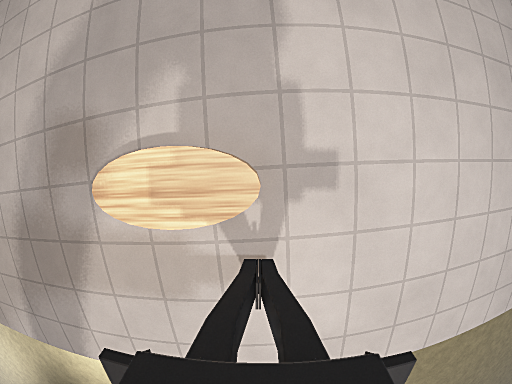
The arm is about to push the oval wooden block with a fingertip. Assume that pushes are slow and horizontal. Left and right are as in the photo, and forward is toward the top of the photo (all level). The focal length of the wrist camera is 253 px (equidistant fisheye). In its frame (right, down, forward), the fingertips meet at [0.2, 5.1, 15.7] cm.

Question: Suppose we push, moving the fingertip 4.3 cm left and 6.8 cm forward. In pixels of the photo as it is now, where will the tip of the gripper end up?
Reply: [185, 165]

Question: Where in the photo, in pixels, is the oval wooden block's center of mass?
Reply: [169, 187]

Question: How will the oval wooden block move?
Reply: It slides, and turns counterclockwise by about 30° (seen from above).
